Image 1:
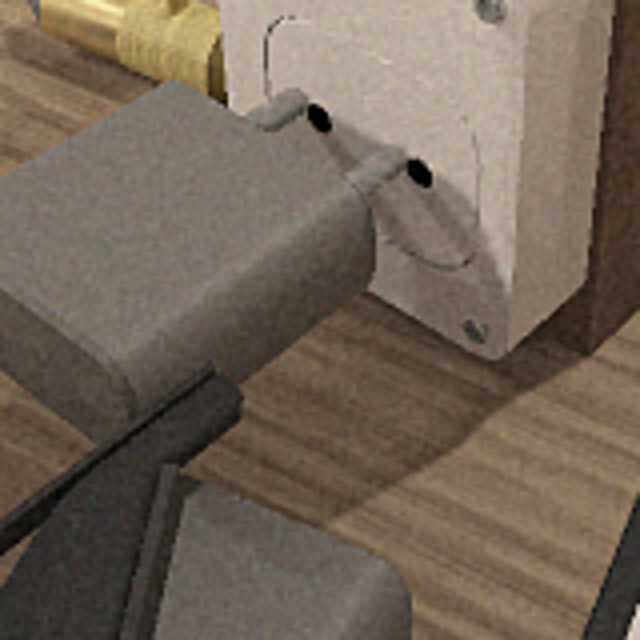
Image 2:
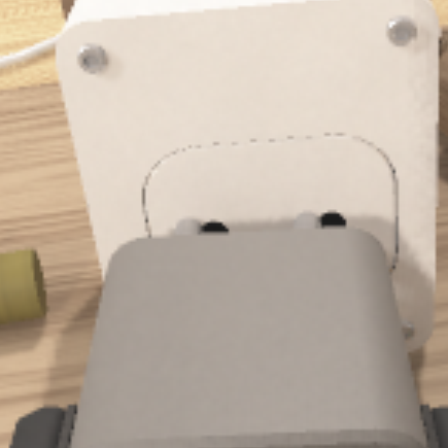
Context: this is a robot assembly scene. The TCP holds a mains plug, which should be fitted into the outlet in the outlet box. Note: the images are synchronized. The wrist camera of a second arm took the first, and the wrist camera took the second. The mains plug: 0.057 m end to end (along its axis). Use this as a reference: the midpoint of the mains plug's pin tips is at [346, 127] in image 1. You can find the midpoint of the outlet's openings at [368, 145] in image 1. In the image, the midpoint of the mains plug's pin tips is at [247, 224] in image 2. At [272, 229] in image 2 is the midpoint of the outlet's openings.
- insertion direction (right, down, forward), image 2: [0.00, -0.55, 0.83]
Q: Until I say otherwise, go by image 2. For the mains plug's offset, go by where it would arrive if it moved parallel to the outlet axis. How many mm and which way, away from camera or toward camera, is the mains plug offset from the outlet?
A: 1 mm toward the camera.
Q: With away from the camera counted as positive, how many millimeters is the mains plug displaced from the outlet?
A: -1 mm
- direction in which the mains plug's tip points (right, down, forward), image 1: [0.62, -0.49, 0.61]
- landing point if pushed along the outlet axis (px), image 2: [247, 223]
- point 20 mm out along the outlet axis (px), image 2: [275, 304]
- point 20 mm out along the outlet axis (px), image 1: [267, 214]
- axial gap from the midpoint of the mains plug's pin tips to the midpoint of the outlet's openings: 0 mm
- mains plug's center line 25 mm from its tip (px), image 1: [217, 213]
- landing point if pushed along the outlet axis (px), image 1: [347, 126]
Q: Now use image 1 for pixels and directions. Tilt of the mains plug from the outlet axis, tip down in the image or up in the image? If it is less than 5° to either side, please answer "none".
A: none
